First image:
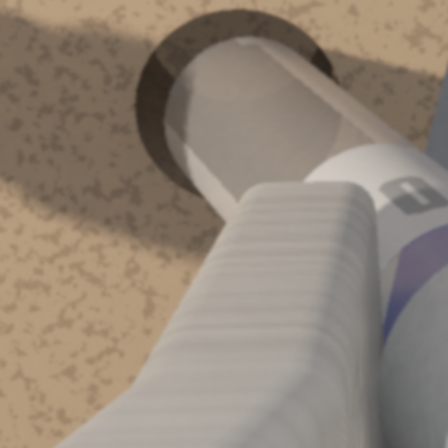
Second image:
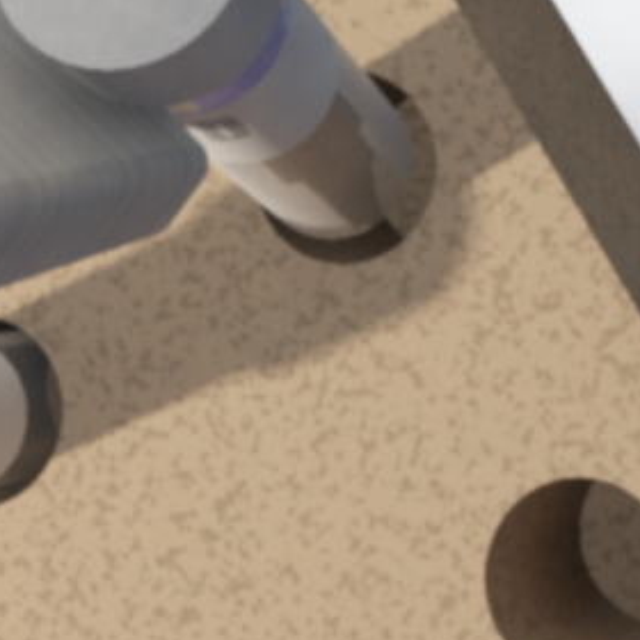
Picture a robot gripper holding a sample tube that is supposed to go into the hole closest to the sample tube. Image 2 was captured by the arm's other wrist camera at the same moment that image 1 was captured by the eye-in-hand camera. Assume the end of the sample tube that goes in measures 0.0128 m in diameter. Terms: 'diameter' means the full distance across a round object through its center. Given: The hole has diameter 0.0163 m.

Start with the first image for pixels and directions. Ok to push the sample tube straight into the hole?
No. Swing the sample tube's tail end 15 degrees left, pivoting on its tip. Then push it straight in.
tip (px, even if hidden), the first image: (242, 113)
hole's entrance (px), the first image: (239, 108)
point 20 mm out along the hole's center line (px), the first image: (243, 195)
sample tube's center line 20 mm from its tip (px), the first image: (320, 189)
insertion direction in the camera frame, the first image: [-0.15, -0.34, 0.93]
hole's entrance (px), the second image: (344, 166)
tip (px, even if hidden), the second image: (338, 164)
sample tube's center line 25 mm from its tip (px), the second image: (268, 94)
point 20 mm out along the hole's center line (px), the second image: (247, 165)
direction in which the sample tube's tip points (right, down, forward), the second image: [0.05, 0.32, 0.95]
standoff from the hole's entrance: 1.6 mm
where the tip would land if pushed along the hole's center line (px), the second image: (345, 164)
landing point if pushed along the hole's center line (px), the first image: (242, 107)
